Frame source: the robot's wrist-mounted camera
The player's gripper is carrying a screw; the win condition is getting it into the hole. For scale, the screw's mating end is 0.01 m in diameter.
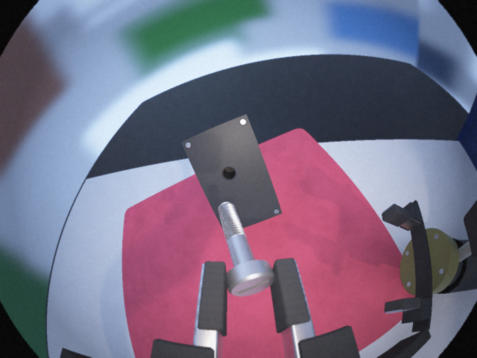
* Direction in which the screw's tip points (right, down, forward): [-0.25, -0.47, 0.85]
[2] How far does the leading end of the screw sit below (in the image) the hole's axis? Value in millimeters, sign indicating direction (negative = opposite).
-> 5.5
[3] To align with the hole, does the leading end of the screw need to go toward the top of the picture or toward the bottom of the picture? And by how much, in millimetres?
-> 5.5 mm up
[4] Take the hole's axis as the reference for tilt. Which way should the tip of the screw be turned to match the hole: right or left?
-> Right
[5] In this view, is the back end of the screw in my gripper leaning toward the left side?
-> No
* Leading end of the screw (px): [226, 208]
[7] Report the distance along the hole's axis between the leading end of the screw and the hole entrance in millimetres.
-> Hard to tell from nearly end-on: probably 55 to 72 mm. A look from the side would settle it.
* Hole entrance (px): [229, 173]
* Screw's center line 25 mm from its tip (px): [236, 239]
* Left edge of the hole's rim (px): [223, 173]
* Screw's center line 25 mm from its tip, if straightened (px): [223, 231]
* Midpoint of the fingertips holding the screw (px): [249, 271]
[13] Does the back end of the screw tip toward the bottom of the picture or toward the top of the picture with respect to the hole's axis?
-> Down
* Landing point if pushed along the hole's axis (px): [229, 179]
